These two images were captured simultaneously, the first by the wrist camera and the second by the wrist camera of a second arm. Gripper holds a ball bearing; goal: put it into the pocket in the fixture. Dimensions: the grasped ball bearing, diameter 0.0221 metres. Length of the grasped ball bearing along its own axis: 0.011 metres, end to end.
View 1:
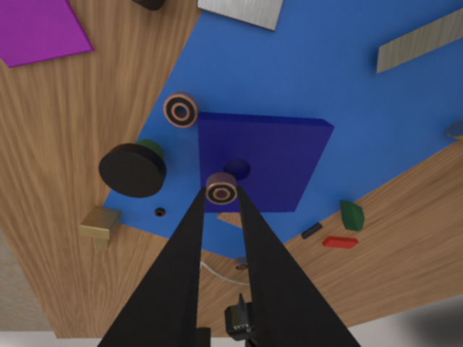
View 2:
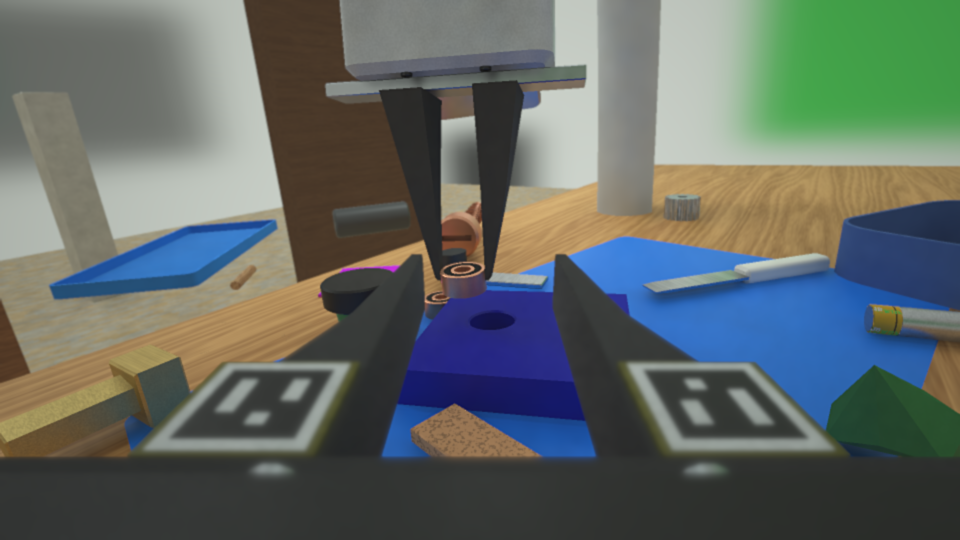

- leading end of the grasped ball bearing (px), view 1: (221, 183)
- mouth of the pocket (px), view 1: (236, 171)
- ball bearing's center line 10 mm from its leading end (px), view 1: (221, 193)
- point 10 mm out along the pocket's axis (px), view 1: (238, 178)
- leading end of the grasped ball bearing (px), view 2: (464, 289)
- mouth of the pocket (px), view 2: (492, 319)
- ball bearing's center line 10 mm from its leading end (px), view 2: (462, 270)
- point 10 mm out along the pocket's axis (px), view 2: (491, 301)
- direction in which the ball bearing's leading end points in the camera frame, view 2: [0.08, 0.94, 0.34]
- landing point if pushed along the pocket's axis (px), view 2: (466, 318)
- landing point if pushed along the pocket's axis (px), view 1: (221, 171)

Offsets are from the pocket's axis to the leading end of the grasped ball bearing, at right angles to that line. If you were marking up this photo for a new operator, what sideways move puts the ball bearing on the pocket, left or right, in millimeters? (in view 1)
Right, 13.0 mm

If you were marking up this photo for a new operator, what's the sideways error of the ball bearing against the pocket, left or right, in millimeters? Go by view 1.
Left, 13.0 mm

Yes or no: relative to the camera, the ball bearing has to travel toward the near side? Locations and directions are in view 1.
No

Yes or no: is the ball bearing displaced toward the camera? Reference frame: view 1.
Yes
